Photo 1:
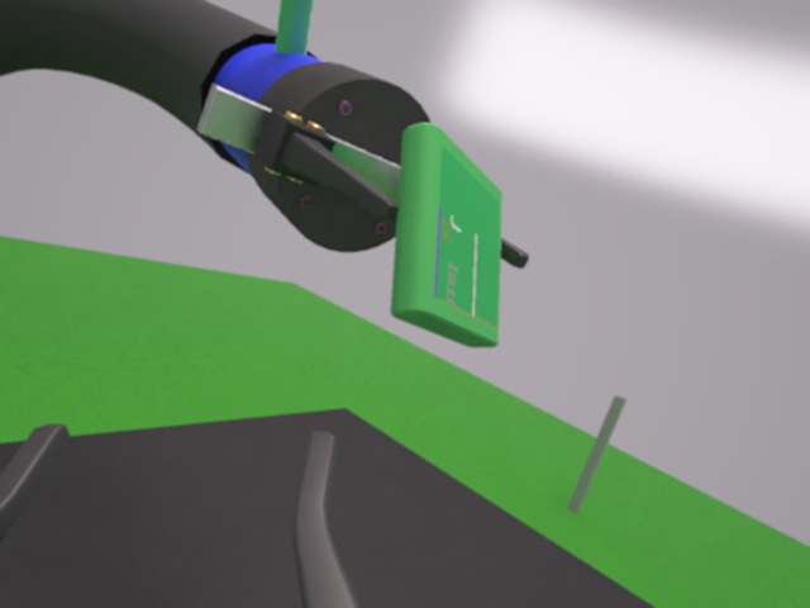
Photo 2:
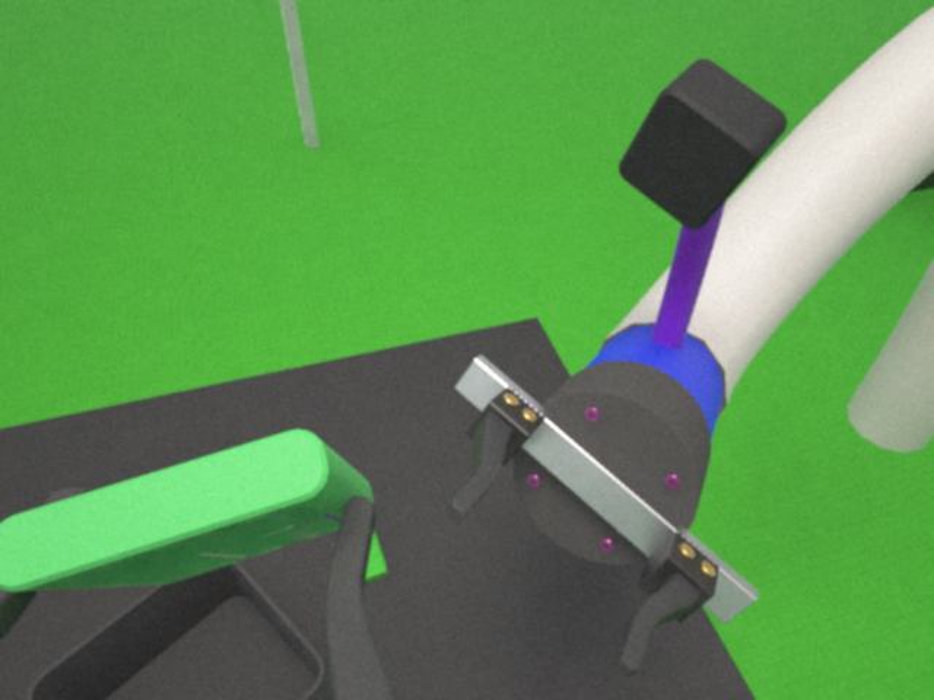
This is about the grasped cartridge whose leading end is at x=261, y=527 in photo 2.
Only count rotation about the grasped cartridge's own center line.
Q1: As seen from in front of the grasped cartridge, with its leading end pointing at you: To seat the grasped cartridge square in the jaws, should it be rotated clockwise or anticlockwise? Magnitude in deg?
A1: 19° anticlockwise
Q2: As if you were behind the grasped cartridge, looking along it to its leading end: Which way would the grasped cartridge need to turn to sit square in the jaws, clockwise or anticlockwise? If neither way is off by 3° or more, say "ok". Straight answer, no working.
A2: Clockwise
